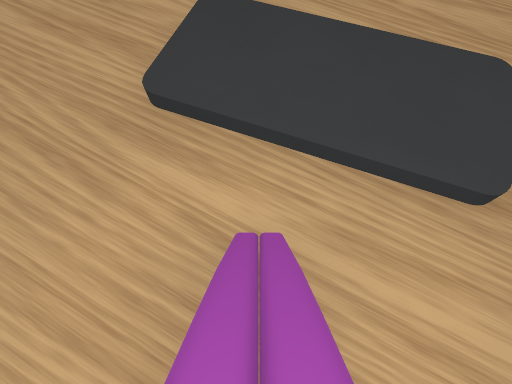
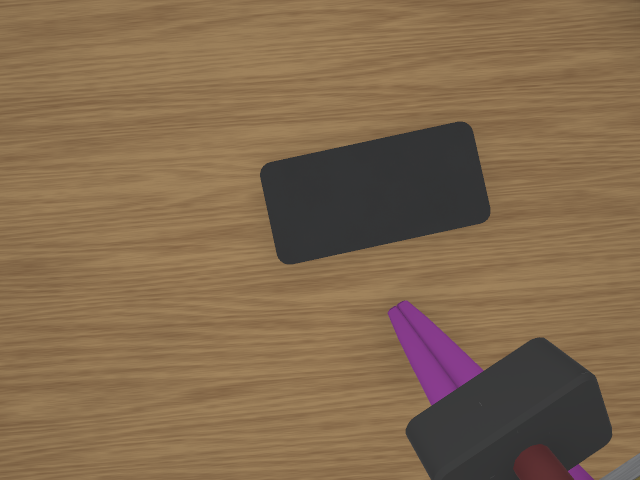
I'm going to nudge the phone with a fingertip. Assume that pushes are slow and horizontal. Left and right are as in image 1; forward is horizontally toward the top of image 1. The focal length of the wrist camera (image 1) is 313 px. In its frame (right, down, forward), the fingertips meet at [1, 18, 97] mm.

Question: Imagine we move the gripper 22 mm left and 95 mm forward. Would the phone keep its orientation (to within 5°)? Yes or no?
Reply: No
